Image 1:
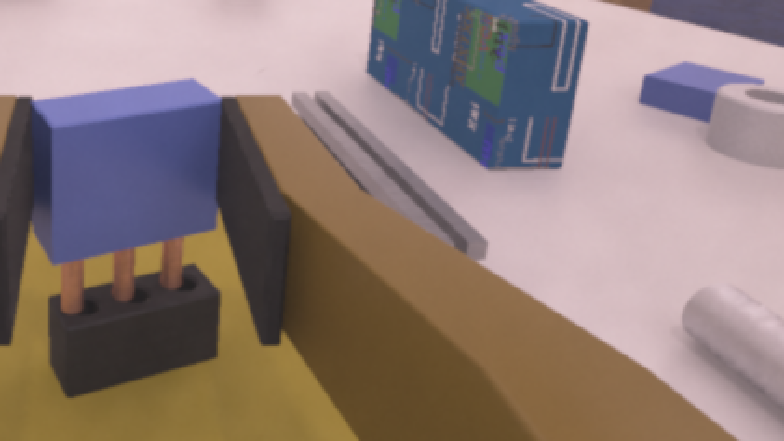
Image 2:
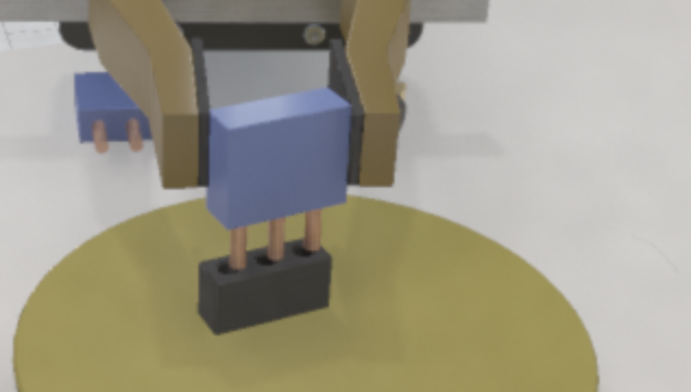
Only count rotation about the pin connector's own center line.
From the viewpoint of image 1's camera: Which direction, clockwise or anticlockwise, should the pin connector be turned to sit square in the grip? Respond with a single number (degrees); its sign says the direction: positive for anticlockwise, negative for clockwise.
-22
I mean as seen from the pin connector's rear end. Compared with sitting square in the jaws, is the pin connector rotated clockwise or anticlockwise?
Anticlockwise
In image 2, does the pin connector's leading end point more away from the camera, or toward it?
Away
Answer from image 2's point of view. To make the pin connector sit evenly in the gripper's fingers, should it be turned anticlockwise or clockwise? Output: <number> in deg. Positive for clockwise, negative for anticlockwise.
22
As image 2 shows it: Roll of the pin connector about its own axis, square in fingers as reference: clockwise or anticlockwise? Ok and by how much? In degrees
22 degrees anticlockwise
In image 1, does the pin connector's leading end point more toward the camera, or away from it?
Away
